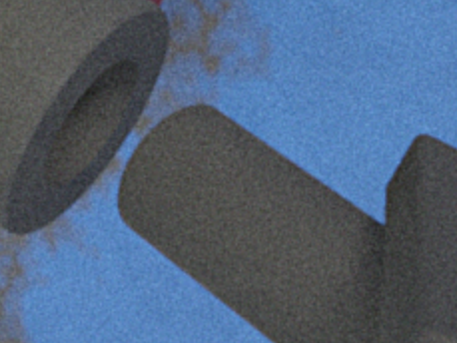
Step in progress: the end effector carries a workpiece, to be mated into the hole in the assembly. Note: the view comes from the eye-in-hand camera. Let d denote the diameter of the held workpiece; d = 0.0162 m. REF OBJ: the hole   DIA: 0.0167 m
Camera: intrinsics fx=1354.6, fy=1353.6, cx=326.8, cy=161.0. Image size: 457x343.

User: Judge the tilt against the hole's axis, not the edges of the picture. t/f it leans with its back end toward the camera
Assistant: true

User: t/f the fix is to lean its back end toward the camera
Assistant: false

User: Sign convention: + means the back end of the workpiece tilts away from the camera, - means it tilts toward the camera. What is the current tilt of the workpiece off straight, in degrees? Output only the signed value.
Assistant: -21

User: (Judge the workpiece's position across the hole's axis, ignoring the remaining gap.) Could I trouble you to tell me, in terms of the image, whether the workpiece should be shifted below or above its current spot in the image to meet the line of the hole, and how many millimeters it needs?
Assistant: Below, 0.8 mm

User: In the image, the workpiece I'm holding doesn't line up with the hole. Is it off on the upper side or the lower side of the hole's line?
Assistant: upper

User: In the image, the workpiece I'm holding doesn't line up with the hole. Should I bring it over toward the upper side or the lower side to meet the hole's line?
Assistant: lower
